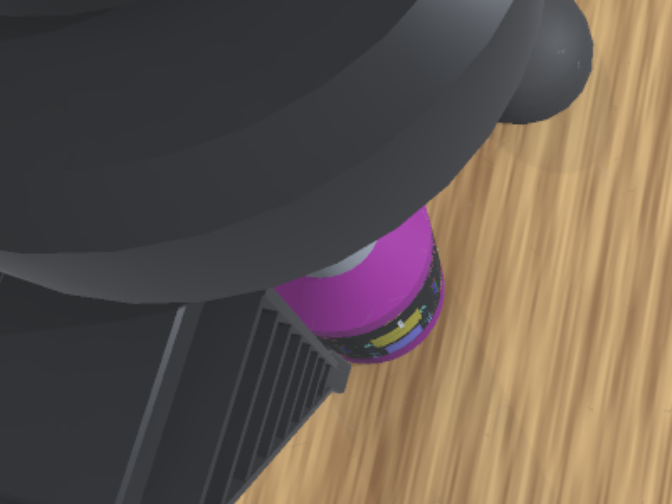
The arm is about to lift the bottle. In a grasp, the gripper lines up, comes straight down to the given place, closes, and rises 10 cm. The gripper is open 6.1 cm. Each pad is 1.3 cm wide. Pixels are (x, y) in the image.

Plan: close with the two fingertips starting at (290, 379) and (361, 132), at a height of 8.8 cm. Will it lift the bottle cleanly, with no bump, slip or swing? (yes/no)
yes
